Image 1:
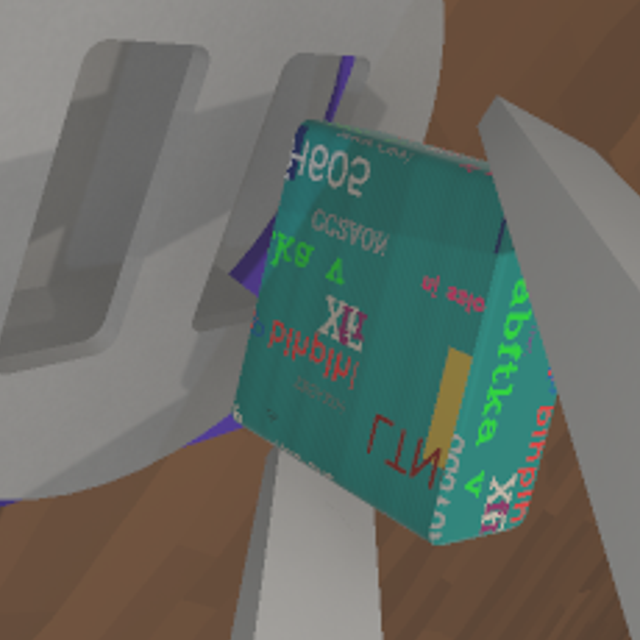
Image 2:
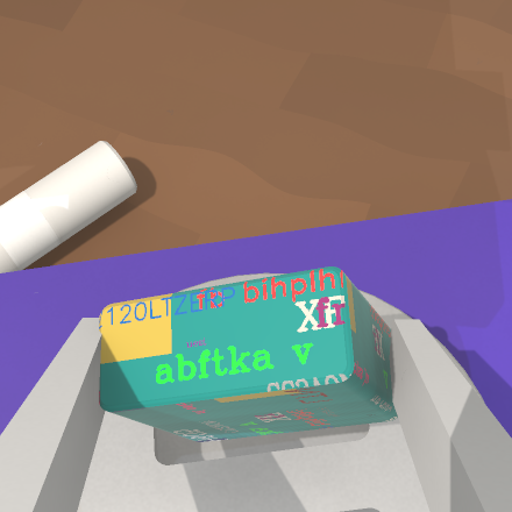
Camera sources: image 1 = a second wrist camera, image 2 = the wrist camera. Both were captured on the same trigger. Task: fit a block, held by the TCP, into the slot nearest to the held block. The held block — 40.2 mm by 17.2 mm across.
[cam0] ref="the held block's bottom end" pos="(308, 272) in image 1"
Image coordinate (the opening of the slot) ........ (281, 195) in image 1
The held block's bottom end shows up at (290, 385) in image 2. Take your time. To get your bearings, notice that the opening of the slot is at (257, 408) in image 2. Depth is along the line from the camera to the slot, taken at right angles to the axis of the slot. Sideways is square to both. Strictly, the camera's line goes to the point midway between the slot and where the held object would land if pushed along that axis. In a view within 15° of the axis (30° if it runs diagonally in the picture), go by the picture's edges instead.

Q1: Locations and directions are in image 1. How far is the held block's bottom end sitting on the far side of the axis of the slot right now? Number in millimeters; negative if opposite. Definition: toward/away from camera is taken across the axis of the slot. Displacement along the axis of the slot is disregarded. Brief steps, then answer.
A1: Image 1: leading end at (308, 272), slot at (281, 195)
Image 2: leading end at (290, 385), slot at (257, 408)
Let g be the gap along the axis, d the offset away from image 1's camera, and s the offset downward in image 1
s ≈ 6.2 mm
In image 1 it looks 8.7 mm out along the axis: 0.83 g + 0.56 d - 0.01 s = 8.7
In image 2 it looks 7.0 mm across the axis (right is positive): 0.6 d + 0.8 s = 7.0
Solving: g = 8.3 mm, d = 3.4 mm
Answer: 3.4

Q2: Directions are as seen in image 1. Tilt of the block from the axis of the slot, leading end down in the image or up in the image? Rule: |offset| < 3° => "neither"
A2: Down

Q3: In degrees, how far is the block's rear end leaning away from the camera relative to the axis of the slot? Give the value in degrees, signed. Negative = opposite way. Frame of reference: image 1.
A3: -14

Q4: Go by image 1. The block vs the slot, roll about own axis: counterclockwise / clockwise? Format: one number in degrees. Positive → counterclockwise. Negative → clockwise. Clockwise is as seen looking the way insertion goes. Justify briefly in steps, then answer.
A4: Across its leading end, its midline runs from (276, 412) to (342, 130)
Matched to the slot, that would run from (285, 410) to (332, 129)
So it's rolled about 5° clockwise
Answer: -5

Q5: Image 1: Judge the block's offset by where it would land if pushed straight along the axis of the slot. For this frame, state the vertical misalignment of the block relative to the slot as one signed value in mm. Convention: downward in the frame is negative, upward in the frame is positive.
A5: -6.2 mm

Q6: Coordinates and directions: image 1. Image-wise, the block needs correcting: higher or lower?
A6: Higher
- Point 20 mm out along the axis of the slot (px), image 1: (392, 272)
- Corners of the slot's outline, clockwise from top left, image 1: (288, 51), (375, 57), (276, 315), (187, 335)
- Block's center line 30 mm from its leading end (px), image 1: (483, 349)
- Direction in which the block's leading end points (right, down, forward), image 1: [-0.69, -0.22, 0.69]
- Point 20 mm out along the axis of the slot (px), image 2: (245, 366)
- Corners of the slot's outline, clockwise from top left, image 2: (151, 379), (356, 351), (371, 438), (155, 467)
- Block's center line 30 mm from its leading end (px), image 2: (230, 348)
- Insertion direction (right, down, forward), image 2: [0.12, 0.50, 0.86]
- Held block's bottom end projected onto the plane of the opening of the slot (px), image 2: (294, 402)
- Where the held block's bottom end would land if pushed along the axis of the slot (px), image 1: (265, 241)

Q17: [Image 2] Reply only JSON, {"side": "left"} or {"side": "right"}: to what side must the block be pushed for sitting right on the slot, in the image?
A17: {"side": "left"}

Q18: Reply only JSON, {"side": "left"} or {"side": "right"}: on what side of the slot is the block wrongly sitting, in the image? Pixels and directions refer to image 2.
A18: {"side": "right"}
